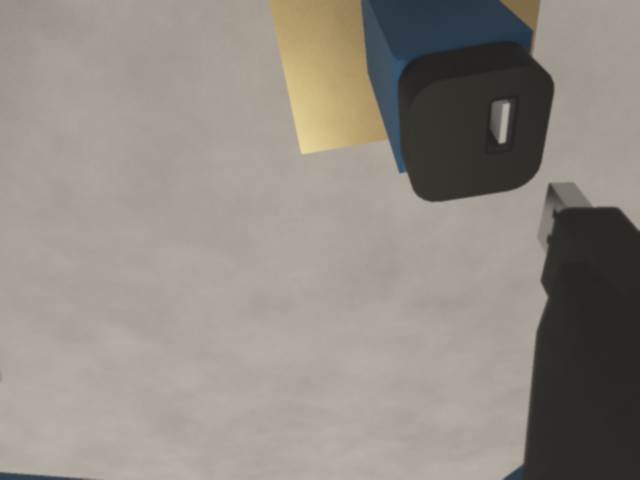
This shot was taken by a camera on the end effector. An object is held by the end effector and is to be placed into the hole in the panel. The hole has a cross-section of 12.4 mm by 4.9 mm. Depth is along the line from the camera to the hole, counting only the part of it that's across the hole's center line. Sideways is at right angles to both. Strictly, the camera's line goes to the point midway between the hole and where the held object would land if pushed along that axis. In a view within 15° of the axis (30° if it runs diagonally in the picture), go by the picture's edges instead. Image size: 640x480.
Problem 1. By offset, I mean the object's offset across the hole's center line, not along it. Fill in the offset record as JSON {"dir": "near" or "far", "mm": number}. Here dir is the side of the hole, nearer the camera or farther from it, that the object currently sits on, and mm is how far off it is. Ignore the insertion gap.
{"dir": "far", "mm": 4.7}
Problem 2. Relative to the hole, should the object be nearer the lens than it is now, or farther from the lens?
Nearer
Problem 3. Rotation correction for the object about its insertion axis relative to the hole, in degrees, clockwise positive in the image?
-5
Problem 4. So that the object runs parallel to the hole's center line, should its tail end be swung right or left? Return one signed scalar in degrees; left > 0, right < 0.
-1
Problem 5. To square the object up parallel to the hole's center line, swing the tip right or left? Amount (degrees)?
left, 1 deg
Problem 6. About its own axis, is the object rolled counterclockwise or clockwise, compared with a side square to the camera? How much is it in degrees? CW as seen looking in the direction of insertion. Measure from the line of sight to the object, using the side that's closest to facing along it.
clockwise, 35 deg
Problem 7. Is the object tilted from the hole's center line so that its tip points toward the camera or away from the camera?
away
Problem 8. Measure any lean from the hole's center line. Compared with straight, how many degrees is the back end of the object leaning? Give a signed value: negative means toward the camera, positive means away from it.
-11°
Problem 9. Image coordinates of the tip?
[554, 210]
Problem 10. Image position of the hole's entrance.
[501, 126]
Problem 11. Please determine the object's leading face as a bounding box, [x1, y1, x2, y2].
[536, 181, 574, 238]
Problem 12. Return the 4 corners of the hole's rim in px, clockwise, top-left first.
[492, 102], [515, 98], [509, 148], [487, 152]
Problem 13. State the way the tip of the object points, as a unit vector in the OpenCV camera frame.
[0.08, -0.55, 0.83]
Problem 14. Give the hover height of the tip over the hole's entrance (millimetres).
24.8 mm
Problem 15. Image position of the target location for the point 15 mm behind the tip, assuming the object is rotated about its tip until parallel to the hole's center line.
[593, 268]
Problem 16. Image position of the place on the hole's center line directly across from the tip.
[547, 194]
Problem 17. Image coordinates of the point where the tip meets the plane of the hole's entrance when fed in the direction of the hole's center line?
[508, 141]
